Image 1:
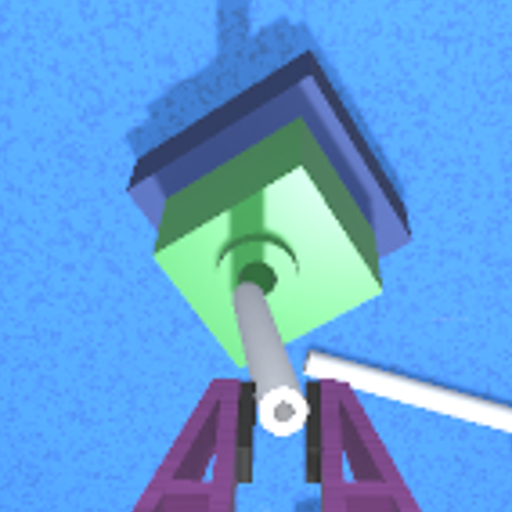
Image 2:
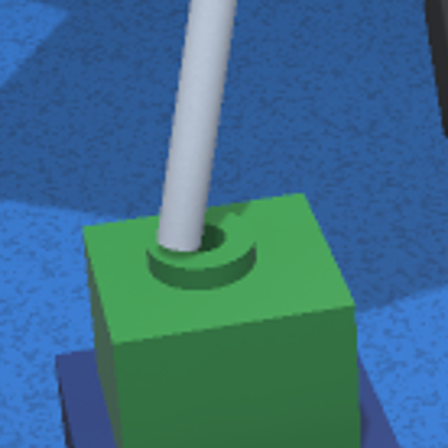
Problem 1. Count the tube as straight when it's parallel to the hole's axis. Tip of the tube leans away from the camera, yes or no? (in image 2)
No

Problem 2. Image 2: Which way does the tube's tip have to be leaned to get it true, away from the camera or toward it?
Away

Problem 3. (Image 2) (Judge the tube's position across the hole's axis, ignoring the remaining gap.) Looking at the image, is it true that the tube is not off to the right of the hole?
Yes

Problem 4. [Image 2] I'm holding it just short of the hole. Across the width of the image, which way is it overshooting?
To the left.

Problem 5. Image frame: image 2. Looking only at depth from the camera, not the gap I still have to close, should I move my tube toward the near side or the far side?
Toward the far side.

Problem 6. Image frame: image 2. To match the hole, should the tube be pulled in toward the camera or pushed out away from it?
Pushed out

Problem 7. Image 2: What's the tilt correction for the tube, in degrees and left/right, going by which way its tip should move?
12° right

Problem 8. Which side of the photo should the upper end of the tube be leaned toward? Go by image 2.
The left.

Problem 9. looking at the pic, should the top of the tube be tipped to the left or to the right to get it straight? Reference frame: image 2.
left
